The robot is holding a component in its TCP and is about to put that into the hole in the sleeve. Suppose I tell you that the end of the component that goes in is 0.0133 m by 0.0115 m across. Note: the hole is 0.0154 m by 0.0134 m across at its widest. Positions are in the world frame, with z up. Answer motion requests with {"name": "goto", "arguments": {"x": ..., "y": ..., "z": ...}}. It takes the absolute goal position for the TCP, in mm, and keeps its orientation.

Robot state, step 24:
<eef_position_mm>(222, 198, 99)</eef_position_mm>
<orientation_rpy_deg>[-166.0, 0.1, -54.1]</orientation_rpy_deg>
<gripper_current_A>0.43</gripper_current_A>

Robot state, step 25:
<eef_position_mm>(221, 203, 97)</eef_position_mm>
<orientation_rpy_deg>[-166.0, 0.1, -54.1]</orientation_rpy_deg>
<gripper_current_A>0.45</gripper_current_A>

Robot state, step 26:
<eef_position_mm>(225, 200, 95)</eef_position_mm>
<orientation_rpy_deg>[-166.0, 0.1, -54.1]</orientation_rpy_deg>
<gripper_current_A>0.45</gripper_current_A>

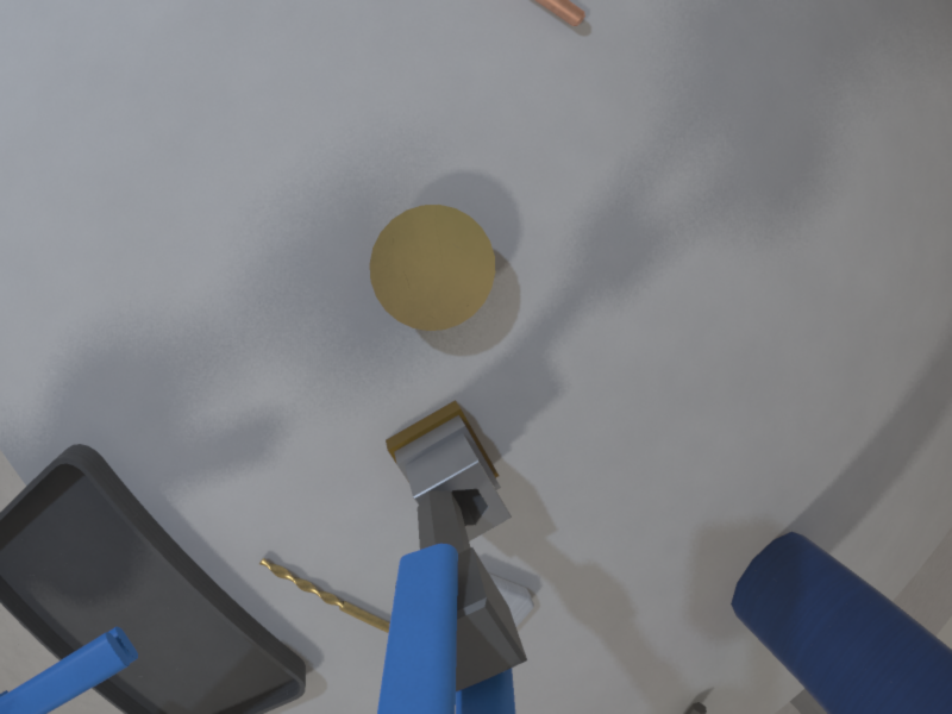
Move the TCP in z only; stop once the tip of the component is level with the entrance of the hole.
{"name": "goto", "arguments": {"x": 225, "y": 200, "z": 94}}

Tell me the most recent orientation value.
[-166.0, 0.1, -54.1]

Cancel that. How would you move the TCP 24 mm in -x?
{"name": "goto", "arguments": {"x": 201, "y": 200, "z": 95}}
